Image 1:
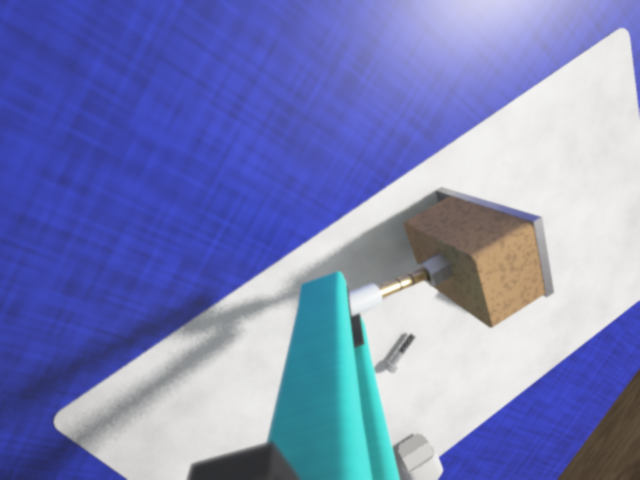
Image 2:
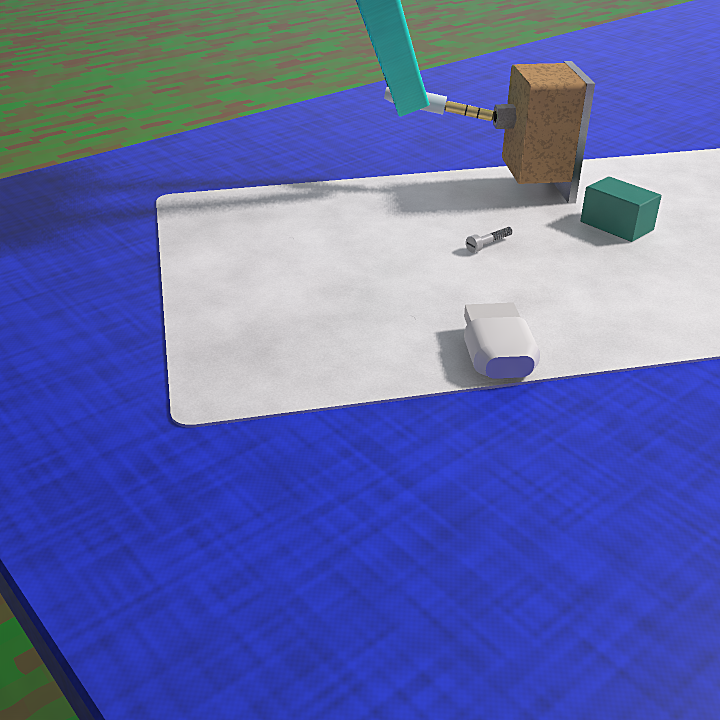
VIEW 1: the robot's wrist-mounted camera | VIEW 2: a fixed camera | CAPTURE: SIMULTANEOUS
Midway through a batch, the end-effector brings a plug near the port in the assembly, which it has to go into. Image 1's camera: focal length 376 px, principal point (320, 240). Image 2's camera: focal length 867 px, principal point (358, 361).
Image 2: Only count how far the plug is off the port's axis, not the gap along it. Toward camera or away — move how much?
1 mm toward the camera.
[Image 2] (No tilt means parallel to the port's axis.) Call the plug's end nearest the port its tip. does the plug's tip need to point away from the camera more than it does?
yes
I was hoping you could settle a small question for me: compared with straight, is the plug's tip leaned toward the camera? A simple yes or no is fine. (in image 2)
Yes
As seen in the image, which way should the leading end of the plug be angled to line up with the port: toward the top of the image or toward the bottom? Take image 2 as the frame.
top
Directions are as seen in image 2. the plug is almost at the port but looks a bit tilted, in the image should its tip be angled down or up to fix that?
its tip should be angled up.
